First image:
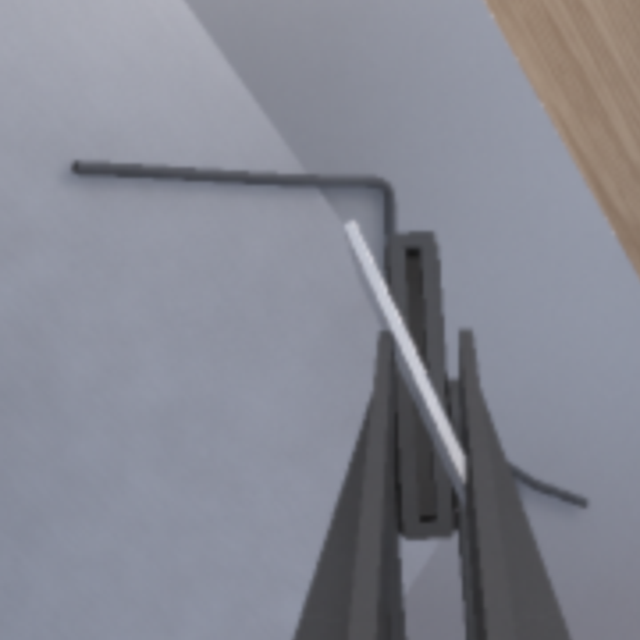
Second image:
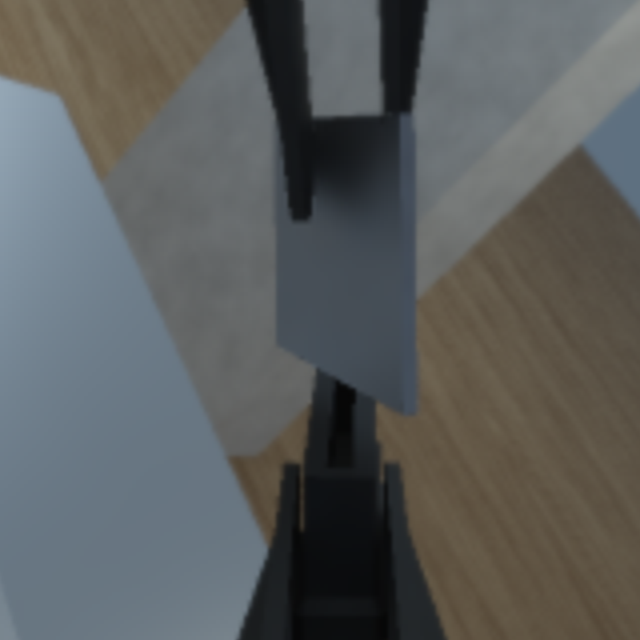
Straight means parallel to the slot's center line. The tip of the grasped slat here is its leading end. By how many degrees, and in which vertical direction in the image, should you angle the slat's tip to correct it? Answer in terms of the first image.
5° up
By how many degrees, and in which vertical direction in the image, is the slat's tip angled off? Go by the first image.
5° down
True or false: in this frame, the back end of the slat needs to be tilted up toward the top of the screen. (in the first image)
False
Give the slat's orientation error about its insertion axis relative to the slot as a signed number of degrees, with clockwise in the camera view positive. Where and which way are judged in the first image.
-22°
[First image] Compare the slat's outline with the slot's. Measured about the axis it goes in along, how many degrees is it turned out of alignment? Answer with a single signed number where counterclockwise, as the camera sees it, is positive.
+22 degrees
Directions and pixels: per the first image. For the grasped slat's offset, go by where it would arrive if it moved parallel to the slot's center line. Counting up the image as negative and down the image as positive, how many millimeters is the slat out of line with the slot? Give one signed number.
+3.0 mm
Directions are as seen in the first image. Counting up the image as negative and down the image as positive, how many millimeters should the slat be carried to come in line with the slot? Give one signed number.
-3.0 mm
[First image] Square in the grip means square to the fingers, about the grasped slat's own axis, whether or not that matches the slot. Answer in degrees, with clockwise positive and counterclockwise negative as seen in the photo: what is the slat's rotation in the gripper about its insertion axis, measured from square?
-25°
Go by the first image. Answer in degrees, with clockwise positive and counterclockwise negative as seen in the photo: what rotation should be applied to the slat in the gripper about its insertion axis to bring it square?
+25°
